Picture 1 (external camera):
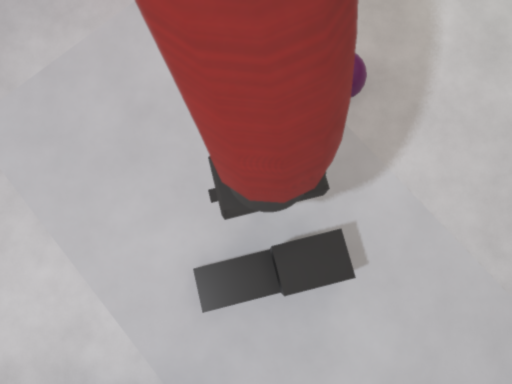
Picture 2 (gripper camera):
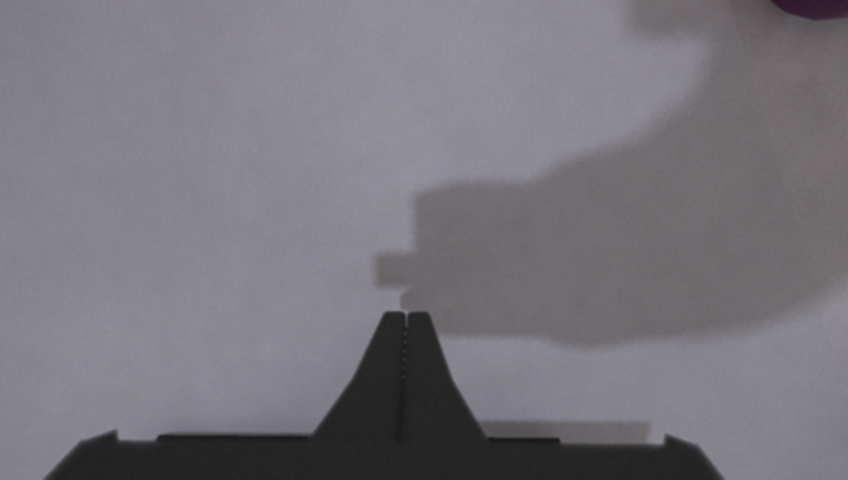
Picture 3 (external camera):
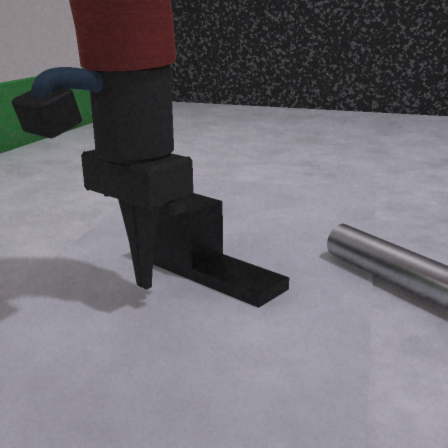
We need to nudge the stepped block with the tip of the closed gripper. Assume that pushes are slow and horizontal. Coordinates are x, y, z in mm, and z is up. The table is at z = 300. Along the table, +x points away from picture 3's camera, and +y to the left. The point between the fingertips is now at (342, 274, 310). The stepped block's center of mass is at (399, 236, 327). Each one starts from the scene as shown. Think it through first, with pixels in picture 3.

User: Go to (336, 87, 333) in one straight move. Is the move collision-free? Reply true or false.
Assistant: Path of the gripper's tip: (144, 286) to (375, 261)
Height above the table: 10 mm to 33 mm
Nothing is in the way.
Answer: true

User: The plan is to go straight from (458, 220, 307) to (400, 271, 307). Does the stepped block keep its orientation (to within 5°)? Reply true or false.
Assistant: Center of mass: (193, 240)
Path: (212, 235) to (156, 259)
Looking along the push, its line passes 27 mm right of the center of mass.
Pushing on the right turns it counterclockwise.
Answer: false

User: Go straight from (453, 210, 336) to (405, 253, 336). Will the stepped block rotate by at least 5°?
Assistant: Center of mass: (193, 240)
Path: (221, 210) to (175, 228)
Looking along the push, its line passes 16 mm right of the center of mass.
Pushing on the right turns it counterclockwise.
Answer: Yes.
